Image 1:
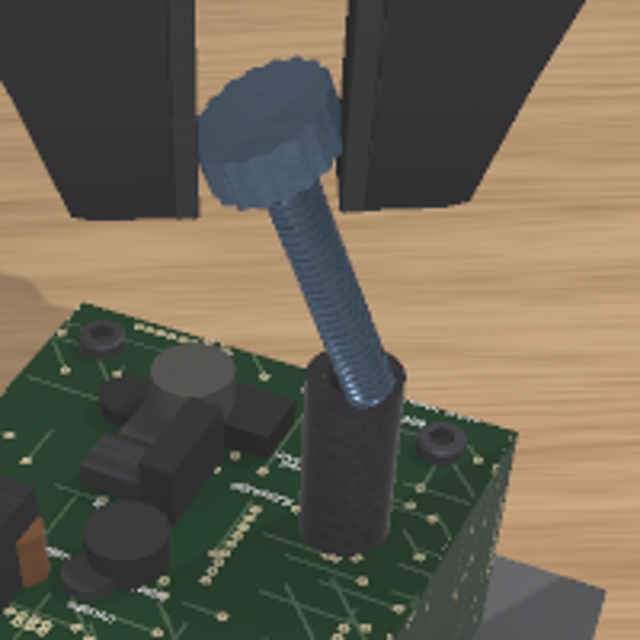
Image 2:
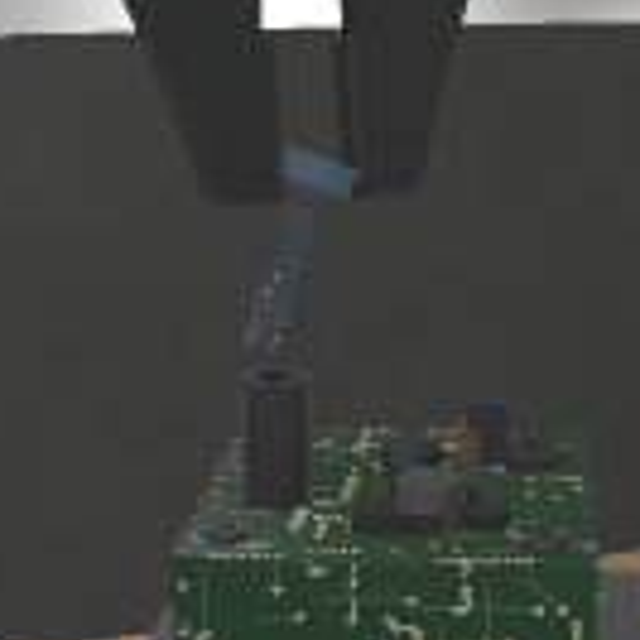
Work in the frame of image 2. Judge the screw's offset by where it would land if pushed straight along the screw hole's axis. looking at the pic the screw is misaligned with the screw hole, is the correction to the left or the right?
to the right
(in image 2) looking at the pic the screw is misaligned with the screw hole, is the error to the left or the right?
to the left
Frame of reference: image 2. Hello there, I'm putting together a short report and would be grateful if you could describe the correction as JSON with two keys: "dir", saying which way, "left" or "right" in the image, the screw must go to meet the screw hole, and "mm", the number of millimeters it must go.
{"dir": "right", "mm": 2.1}
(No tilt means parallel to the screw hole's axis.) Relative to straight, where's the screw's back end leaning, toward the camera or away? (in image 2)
It's leaning away from the camera.
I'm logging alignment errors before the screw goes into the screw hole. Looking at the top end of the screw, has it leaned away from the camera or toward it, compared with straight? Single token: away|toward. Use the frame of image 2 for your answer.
away
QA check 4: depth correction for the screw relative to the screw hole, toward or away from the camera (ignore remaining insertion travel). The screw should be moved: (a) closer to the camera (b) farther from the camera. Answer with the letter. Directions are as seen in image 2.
a
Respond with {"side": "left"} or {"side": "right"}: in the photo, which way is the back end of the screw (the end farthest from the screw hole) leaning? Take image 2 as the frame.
{"side": "right"}
